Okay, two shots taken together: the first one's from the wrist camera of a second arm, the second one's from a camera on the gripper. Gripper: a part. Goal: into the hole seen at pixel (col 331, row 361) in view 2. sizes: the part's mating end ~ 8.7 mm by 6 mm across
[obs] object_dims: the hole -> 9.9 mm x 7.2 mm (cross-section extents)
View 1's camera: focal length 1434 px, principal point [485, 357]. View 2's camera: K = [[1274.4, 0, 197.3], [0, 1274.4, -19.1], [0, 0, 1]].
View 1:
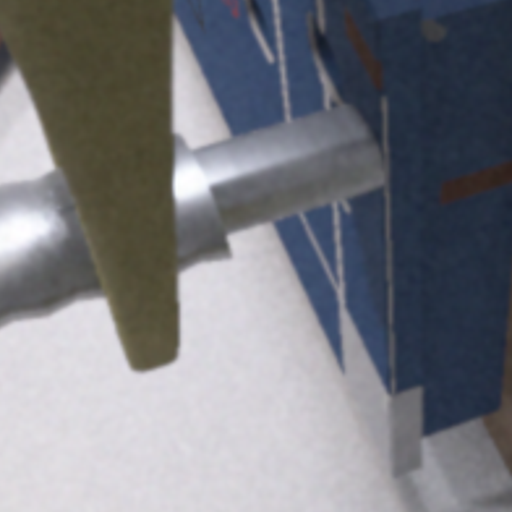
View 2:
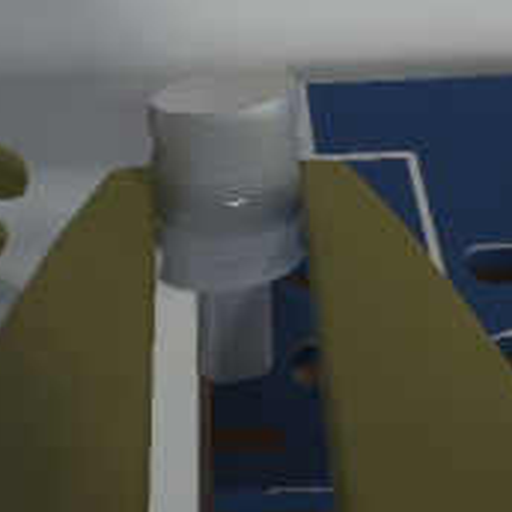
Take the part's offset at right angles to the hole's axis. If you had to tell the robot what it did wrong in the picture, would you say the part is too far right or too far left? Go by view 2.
I'd say it's too far left.
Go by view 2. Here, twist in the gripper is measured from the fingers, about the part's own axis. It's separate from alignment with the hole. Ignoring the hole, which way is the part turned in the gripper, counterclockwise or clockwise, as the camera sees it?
It's turned counterclockwise in the gripper.
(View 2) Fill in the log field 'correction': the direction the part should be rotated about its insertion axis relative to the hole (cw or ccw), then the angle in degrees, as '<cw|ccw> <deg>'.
cw 11
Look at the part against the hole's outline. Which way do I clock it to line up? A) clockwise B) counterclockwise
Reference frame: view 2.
A
